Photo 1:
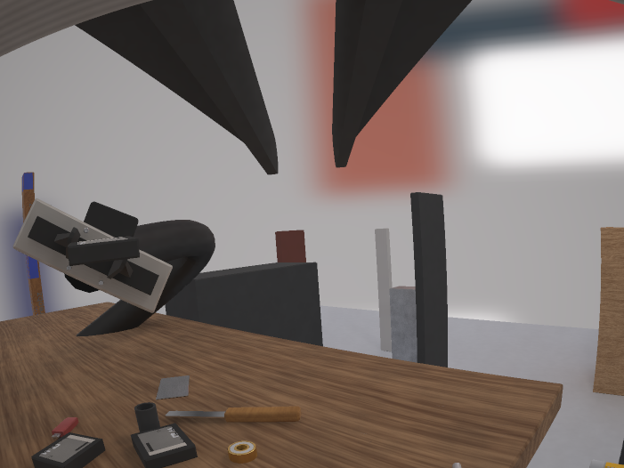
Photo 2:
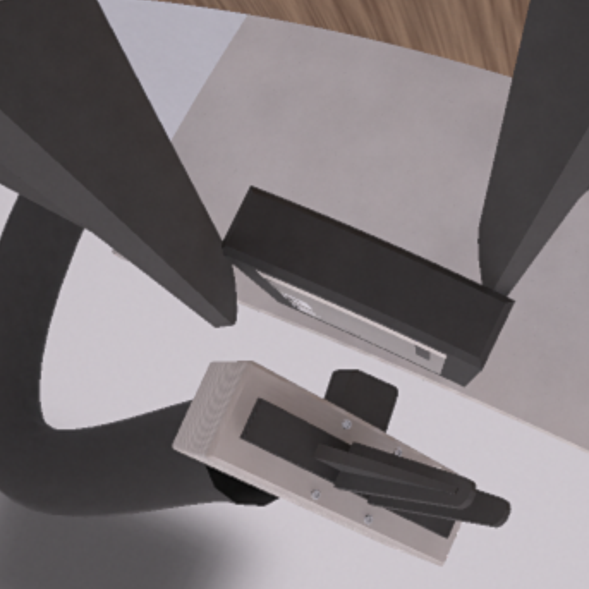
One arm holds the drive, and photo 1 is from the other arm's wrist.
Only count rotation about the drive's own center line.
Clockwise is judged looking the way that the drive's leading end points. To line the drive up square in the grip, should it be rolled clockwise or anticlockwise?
anticlockwise
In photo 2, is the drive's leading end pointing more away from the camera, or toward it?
away
